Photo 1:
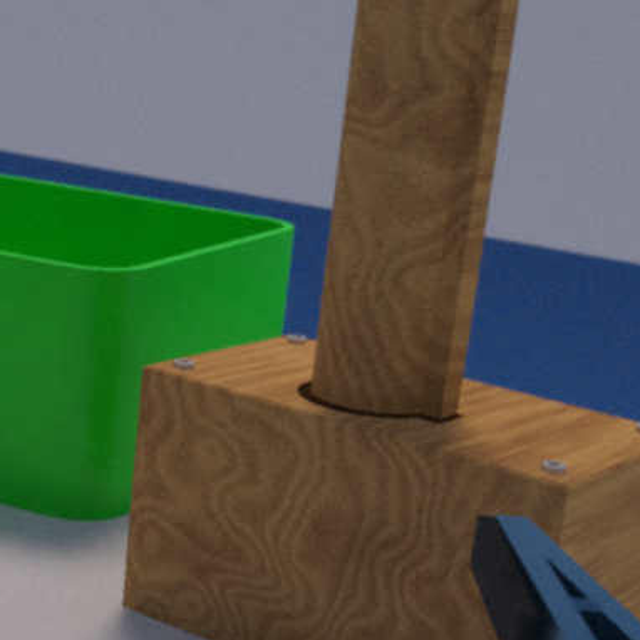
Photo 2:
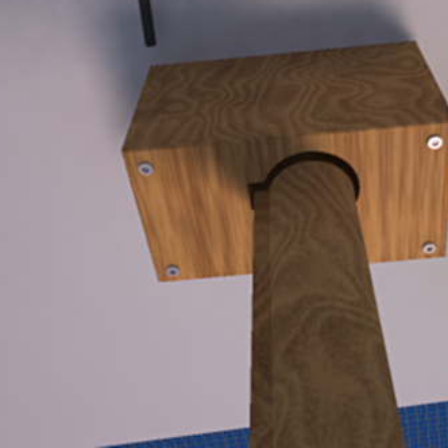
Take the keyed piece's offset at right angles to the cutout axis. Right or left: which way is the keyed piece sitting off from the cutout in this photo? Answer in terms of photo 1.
right

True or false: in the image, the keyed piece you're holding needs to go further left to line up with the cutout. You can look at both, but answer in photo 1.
True

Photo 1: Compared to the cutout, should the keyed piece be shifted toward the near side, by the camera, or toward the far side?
Toward the near side, 1.1 mm.

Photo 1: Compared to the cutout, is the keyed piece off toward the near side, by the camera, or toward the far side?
Toward the far side, 1.1 mm.

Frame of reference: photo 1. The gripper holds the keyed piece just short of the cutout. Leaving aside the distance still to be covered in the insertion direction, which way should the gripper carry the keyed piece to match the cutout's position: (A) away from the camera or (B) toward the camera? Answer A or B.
B
